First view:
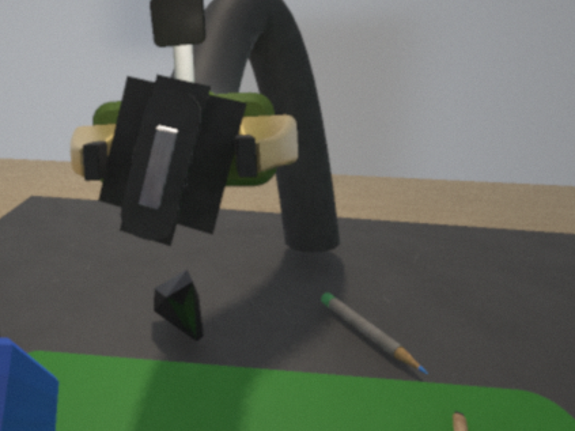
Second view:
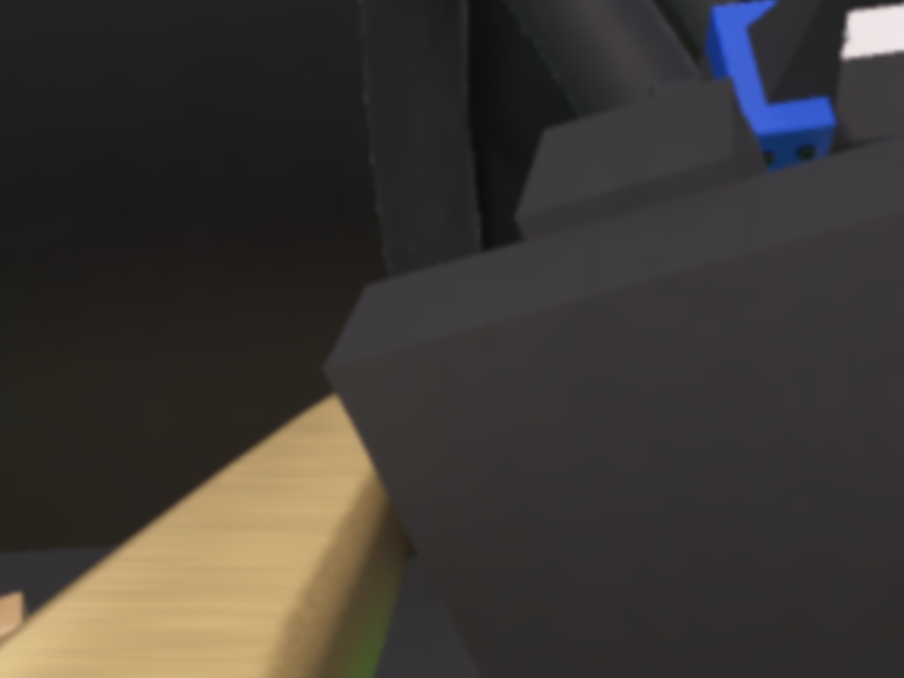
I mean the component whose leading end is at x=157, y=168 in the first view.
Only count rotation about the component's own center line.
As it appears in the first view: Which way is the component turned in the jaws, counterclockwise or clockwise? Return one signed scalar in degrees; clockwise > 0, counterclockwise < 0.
17.0
